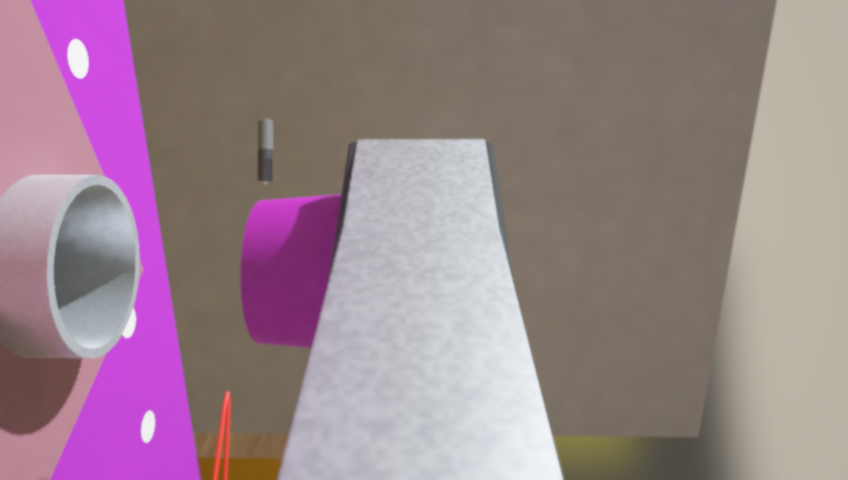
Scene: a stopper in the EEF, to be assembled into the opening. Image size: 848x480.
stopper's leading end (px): (262, 271)
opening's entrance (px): (99, 266)
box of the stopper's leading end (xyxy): [240, 201, 280, 343]
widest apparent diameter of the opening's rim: 163 px
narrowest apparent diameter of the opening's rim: 81 px
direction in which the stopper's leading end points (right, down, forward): [-1.00, 0.00, 0.04]
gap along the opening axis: 28 mm
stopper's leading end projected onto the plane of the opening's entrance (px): (101, 271)
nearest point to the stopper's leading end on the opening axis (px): (261, 266)
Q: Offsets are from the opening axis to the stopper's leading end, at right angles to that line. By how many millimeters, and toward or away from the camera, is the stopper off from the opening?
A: 1 mm away from the camera.
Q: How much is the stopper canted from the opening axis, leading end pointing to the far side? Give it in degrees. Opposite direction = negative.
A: 1
